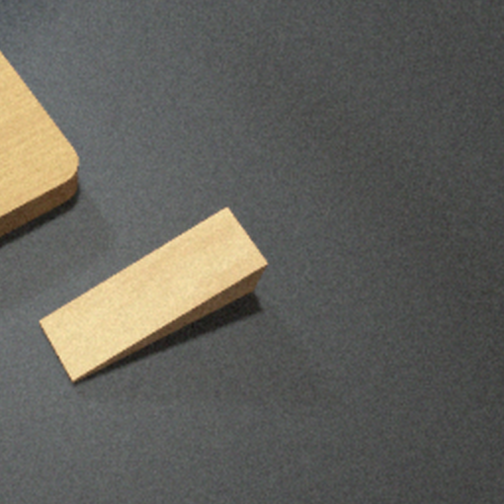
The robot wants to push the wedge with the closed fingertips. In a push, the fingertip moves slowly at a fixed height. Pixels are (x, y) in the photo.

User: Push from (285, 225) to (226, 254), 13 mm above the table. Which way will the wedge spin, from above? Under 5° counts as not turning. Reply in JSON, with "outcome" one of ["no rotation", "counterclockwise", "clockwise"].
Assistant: {"outcome": "no rotation"}
